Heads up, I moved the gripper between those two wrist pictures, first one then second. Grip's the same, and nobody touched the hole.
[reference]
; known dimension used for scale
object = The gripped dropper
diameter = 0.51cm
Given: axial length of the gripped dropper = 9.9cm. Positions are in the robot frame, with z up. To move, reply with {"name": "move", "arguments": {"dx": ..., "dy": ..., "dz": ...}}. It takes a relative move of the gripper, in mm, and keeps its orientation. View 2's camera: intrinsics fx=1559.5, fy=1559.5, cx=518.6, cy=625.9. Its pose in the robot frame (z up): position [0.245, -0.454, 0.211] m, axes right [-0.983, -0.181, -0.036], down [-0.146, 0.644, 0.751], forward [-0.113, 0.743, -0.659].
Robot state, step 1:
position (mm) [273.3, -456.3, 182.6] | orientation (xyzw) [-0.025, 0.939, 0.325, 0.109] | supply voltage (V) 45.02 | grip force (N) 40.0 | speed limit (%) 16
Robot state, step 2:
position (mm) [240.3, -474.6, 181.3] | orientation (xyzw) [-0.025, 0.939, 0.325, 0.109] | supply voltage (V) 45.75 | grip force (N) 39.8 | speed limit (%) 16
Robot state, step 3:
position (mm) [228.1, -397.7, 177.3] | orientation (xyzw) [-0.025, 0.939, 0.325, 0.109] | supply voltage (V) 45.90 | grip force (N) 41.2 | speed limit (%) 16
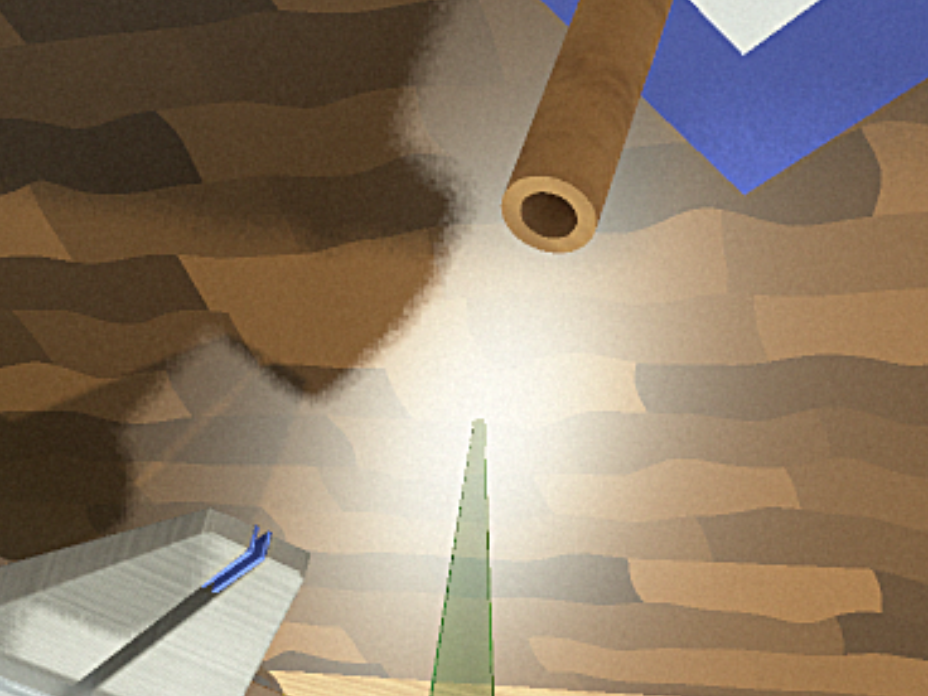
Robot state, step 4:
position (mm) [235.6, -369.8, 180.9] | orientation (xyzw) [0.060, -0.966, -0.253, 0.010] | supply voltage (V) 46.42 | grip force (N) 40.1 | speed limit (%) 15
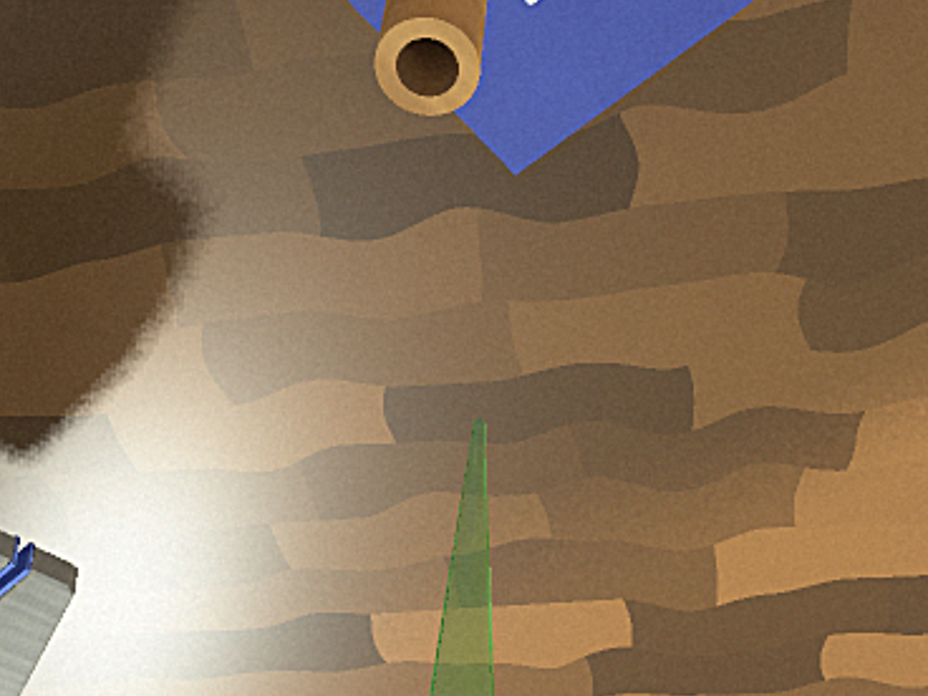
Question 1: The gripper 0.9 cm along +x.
{"name": "move", "arguments": {"dx": 9.0, "dy": 0.0, "dz": 0.0}}
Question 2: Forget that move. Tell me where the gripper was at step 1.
[273.3, -456.3, 182.6]
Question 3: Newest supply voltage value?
46.42 V
